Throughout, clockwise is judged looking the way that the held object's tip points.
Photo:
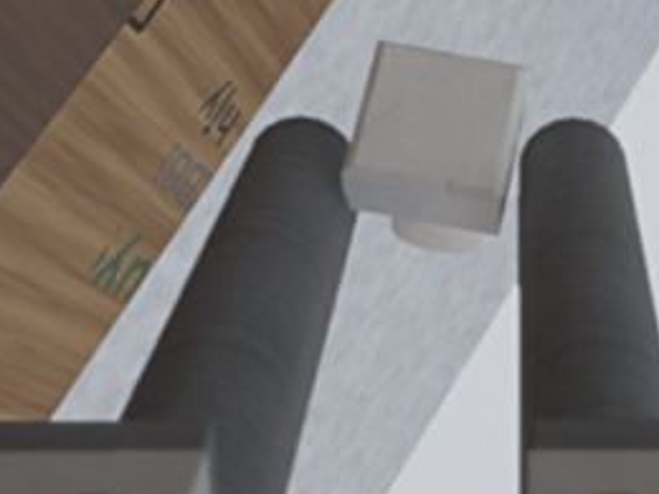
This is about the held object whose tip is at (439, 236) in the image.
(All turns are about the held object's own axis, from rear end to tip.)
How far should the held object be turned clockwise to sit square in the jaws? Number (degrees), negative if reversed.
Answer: -10
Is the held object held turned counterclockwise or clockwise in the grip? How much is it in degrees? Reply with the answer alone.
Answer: 10° clockwise
